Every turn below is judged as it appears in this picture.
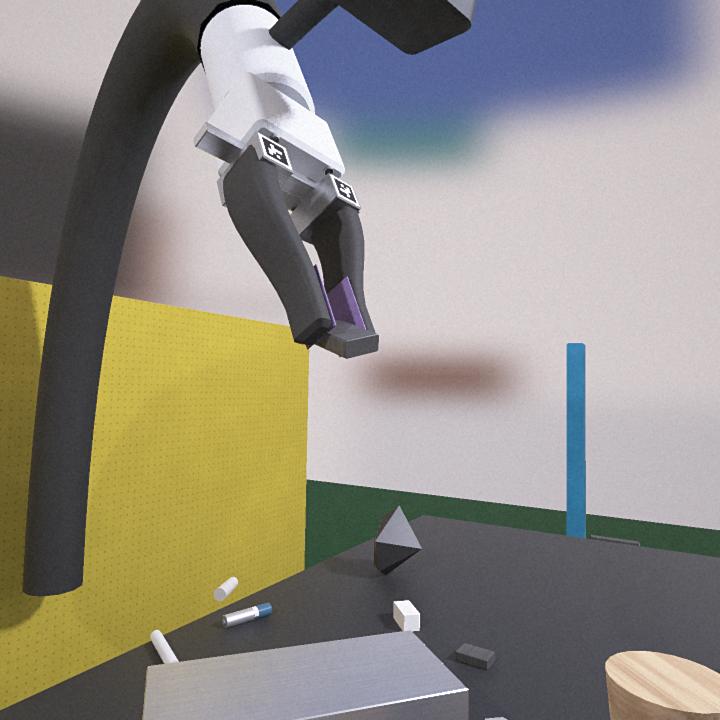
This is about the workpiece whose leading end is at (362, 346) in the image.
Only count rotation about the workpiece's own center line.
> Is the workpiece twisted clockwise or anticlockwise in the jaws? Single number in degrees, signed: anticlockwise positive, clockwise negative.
23
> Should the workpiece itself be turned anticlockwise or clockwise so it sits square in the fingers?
clockwise
